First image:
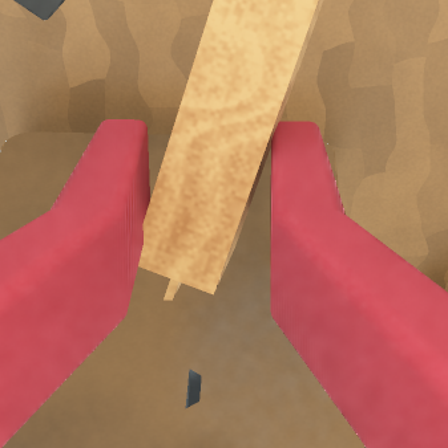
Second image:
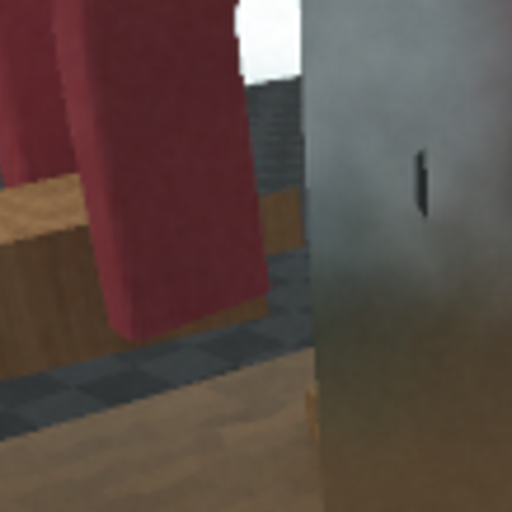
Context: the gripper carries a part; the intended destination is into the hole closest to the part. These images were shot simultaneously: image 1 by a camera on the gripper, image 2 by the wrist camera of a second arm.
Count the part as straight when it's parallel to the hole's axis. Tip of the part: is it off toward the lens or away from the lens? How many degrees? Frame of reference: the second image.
Toward the lens, 18°
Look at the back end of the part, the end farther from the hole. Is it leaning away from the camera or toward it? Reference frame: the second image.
Away
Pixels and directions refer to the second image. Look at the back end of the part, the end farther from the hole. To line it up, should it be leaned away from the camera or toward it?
Toward it
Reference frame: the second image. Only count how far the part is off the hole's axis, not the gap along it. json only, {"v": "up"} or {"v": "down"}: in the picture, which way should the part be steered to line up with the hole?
{"v": "up"}
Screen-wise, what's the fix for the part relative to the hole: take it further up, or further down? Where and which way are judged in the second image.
Take it further up on the screen.
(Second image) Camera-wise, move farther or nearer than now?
Farther
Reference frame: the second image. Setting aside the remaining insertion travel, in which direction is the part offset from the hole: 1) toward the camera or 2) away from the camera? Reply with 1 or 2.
1
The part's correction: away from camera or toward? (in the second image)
Away from the camera.
